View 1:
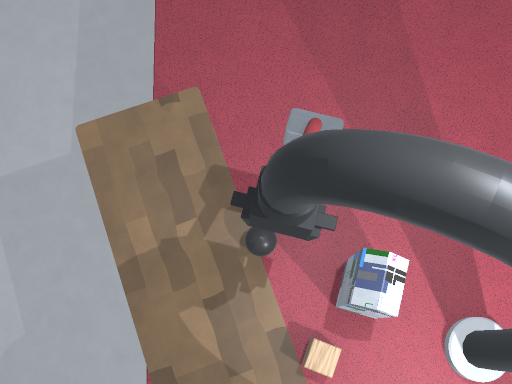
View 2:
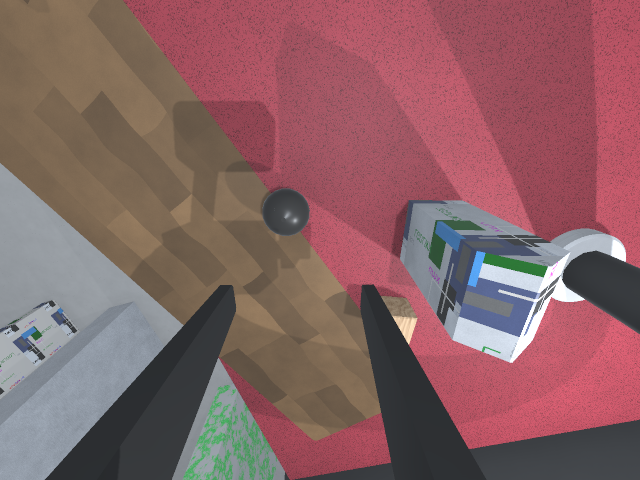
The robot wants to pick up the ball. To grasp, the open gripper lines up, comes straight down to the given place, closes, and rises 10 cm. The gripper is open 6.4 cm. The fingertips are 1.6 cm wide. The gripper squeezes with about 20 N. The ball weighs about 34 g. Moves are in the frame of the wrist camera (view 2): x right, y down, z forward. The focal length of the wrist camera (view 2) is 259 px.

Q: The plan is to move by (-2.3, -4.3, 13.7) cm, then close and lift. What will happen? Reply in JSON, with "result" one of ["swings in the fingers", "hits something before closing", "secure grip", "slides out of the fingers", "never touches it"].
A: {"result": "secure grip"}
